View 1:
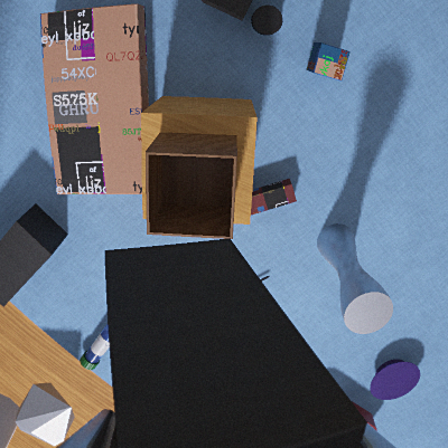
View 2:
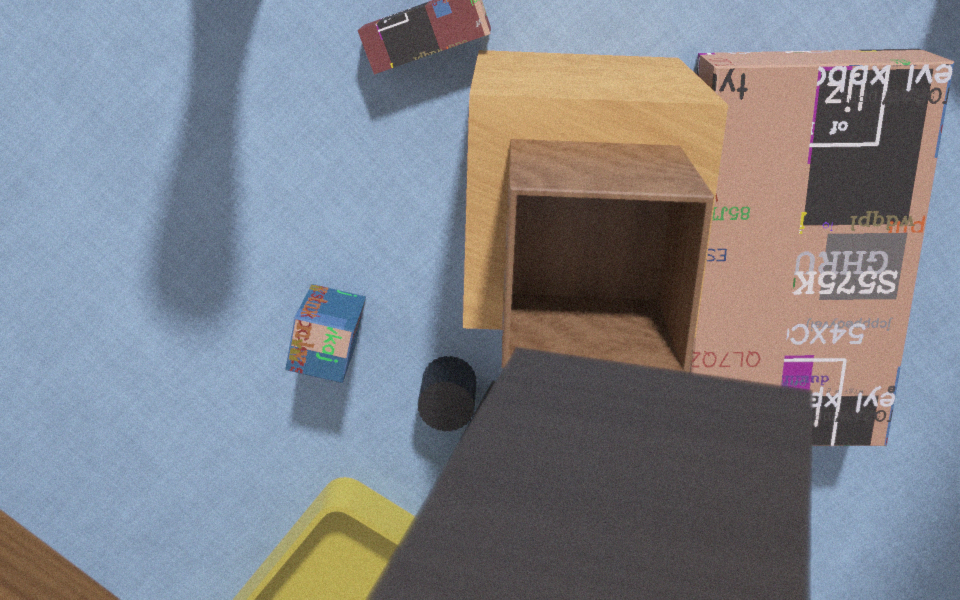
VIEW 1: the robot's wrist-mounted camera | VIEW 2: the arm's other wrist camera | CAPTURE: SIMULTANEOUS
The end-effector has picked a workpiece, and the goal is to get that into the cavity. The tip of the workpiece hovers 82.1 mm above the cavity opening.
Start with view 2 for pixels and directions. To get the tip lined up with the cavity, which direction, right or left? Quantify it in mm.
right, 0.3 mm

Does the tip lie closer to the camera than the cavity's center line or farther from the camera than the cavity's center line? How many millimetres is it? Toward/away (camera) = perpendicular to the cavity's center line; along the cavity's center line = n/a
closer, 4.3 mm

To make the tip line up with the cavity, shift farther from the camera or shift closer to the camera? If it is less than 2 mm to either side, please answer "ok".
farther

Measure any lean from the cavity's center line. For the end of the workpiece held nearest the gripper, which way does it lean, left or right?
left

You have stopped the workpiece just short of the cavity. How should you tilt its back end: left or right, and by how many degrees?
Right, 17°

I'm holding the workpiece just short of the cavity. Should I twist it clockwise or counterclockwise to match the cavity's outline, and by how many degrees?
Clockwise, 2 degrees.

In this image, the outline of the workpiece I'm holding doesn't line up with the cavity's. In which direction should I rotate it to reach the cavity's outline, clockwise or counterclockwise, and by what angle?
Clockwise, 2°.

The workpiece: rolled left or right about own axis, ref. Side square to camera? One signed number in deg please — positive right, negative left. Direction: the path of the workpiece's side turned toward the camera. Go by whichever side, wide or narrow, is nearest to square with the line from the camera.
-8

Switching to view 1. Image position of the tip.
(171, 298)

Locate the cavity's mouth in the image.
(190, 196)

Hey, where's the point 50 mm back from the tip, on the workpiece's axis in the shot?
(207, 407)

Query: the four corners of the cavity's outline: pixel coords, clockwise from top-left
(148, 154), (234, 158), (229, 236), (149, 232)

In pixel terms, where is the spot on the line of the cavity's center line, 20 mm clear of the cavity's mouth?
(185, 212)

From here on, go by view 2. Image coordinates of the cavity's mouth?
(603, 286)

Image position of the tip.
(648, 484)

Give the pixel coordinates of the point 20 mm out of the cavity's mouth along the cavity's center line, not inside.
(612, 323)

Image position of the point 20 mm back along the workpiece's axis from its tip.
(622, 582)

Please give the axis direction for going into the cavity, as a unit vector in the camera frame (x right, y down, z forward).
[0.03, -0.40, 0.92]

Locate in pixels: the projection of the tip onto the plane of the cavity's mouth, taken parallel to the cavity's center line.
(597, 269)

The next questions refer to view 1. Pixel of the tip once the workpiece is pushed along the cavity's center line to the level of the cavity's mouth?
(193, 204)
